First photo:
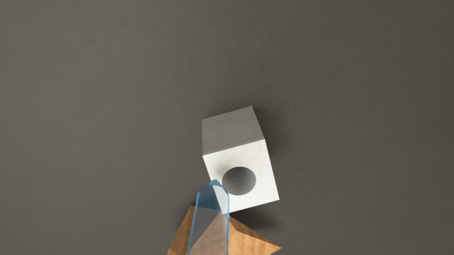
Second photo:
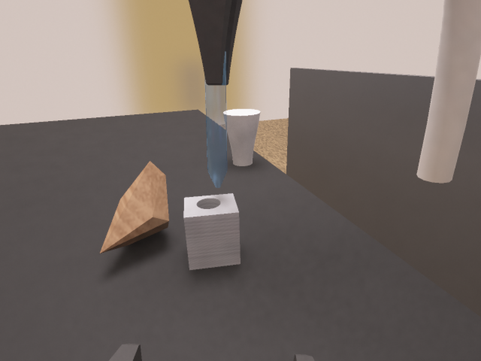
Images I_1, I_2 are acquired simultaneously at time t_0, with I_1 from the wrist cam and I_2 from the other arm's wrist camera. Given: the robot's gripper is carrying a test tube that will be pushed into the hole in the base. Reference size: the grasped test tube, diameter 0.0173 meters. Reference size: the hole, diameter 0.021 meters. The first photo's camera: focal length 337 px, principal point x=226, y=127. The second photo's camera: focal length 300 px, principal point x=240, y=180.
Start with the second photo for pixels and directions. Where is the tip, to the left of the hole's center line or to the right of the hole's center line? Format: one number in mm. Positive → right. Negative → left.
9.1
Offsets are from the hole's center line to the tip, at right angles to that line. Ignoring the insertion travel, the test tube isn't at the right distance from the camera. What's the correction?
Bring it closer to the camera.
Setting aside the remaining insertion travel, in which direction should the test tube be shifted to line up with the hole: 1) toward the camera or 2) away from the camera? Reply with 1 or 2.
1
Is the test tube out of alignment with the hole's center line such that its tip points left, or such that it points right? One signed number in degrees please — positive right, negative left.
-2
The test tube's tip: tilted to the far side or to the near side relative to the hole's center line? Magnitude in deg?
near side, 5°
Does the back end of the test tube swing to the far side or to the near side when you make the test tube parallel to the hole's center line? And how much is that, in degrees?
near side, 5°
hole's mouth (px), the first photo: x=239, y=181
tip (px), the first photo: x=214, y=182
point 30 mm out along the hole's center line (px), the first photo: x=245, y=214
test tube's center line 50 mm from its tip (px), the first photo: x=208, y=247
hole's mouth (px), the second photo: x=208, y=203
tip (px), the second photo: x=217, y=187
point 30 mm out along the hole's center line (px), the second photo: x=206, y=171
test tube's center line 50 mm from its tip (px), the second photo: x=216, y=131
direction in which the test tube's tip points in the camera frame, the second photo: [0.00, 0.95, 0.30]
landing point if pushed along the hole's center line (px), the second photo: x=218, y=196
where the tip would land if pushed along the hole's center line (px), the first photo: x=214, y=173
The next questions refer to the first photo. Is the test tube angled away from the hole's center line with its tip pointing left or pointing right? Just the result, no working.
right
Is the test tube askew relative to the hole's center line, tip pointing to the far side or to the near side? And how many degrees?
far side, 1°
